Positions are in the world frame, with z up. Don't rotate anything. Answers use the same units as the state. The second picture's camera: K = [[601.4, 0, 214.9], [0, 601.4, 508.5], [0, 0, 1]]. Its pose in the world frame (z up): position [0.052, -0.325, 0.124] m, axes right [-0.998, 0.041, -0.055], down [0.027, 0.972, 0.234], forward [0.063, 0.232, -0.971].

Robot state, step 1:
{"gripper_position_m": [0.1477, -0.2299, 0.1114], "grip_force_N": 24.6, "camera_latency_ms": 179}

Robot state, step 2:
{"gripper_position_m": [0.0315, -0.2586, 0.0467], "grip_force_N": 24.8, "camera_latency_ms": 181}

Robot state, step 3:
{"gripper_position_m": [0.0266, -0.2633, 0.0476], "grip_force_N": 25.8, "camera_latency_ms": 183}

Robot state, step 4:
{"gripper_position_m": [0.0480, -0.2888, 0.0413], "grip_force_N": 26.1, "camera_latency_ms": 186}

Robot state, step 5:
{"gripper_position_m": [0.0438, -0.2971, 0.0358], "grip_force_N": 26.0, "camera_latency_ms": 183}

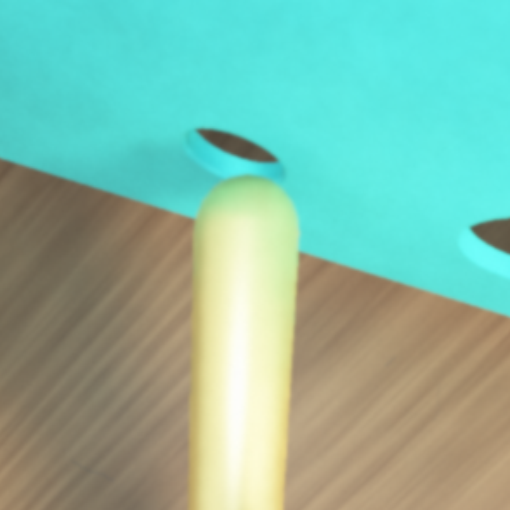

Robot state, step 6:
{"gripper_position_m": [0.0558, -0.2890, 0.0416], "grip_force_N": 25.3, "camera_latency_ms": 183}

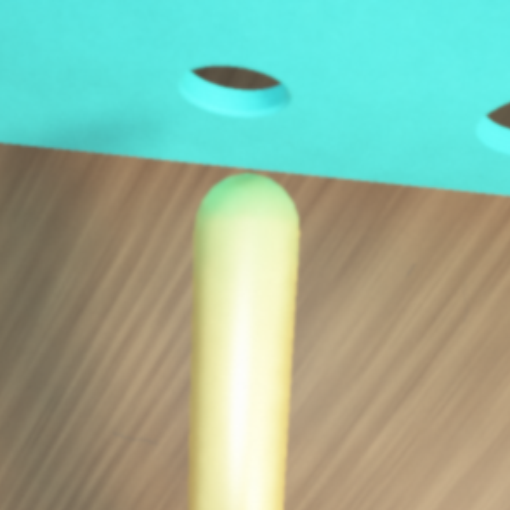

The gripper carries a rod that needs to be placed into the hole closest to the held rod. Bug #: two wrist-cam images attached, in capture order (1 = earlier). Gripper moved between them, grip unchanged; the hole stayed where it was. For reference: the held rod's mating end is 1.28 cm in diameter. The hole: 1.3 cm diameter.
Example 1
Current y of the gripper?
-0.2890 m
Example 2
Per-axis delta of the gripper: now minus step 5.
[0.0120, 0.0081, 0.0058]
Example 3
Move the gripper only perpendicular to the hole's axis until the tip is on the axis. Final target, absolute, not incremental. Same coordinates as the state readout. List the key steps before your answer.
Now at [0.0558, -0.2890, 0.0416]
Move by [0.0030, -0.0005, -0.0045]
x: 0.0558 + 0.0030 = 0.0588
y: -0.2890 - 0.0005 = -0.2895
z: 0.0416 - 0.0045 = 0.0371
Final answer: [0.0588, -0.2895, 0.0371]
